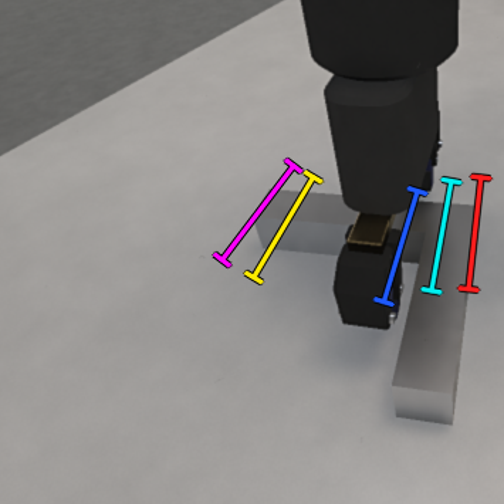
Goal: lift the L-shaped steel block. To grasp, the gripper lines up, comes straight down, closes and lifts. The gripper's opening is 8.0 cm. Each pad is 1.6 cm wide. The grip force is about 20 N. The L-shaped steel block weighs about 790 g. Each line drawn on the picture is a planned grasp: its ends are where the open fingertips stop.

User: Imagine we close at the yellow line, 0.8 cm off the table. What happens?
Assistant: It swings in the fingers, since they grip too far from its center of mass.
